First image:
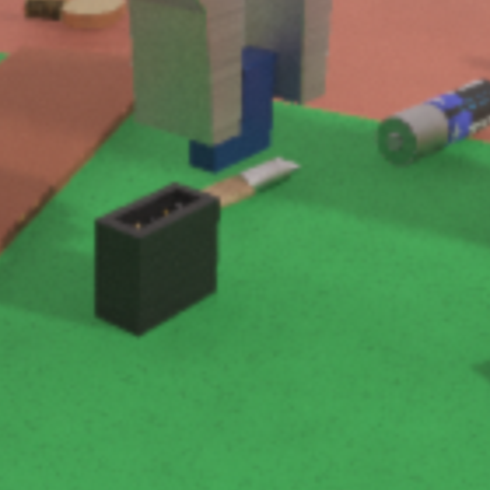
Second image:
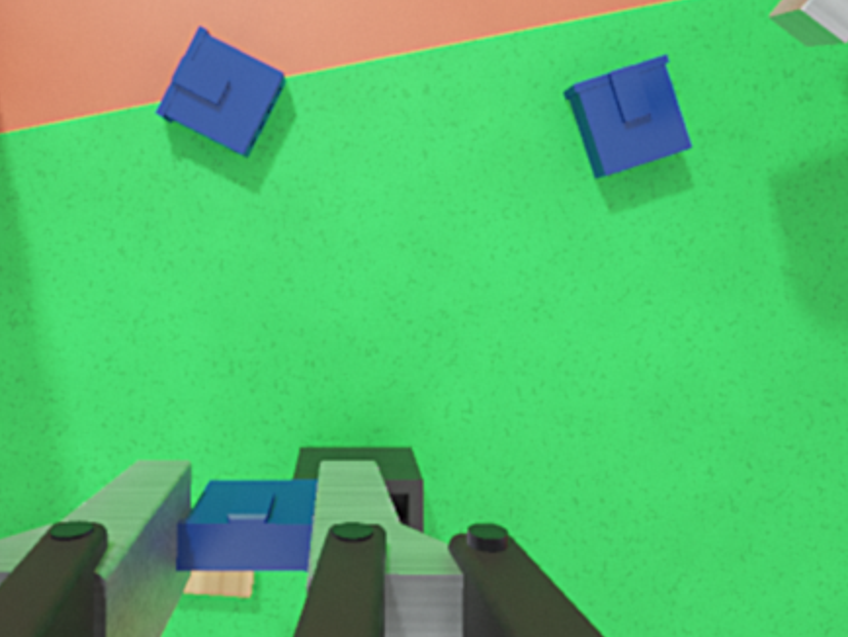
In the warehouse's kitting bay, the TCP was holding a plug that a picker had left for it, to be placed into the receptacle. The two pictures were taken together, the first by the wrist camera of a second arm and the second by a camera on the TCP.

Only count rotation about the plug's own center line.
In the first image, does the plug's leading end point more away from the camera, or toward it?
Away
